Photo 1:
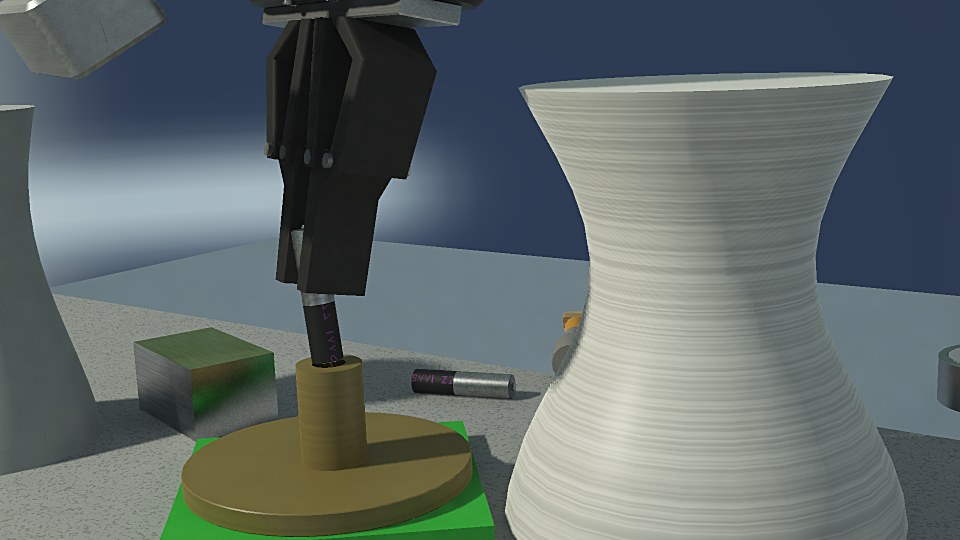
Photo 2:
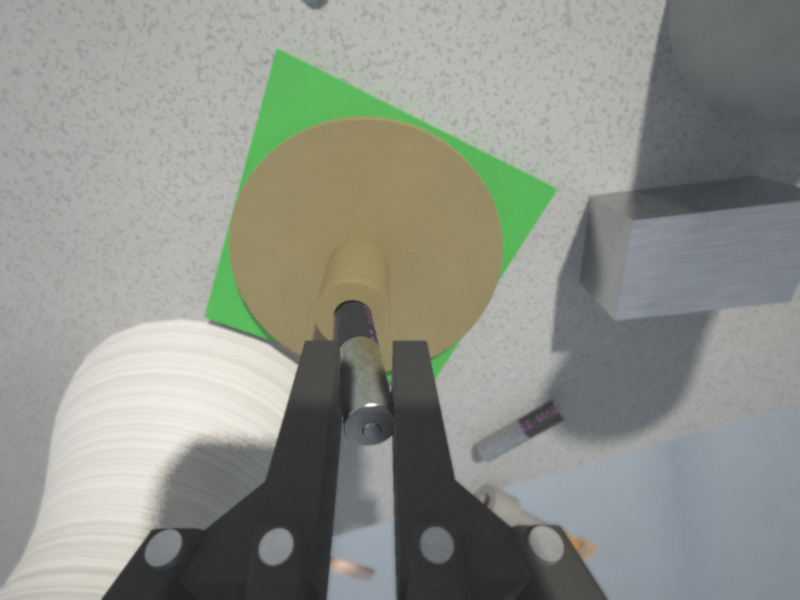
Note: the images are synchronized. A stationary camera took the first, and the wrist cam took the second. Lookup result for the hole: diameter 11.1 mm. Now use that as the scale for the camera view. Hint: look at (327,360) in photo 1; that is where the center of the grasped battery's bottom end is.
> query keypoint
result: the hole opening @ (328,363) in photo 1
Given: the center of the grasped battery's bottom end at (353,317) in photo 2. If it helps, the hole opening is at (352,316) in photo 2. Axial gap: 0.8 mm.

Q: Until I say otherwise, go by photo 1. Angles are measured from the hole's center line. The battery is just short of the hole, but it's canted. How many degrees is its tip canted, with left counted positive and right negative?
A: -5°
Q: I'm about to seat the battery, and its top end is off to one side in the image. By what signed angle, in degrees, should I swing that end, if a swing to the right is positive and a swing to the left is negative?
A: 5°
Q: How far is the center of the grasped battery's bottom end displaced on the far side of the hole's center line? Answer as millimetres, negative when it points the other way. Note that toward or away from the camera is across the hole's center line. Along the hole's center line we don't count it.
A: 0.2
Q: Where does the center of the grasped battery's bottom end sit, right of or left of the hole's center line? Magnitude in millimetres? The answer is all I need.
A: Left, 0.2 mm
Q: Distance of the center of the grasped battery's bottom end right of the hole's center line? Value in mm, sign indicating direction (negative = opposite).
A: -0.2
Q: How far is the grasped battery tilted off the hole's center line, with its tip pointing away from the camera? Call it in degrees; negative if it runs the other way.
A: -6
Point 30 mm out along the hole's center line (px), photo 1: (323,273)
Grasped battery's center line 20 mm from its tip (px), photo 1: (318,300)
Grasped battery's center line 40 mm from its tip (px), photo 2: (368,412)
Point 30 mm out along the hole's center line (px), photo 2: (345,386)
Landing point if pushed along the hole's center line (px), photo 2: (353,316)
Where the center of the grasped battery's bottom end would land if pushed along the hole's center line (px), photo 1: (328,363)
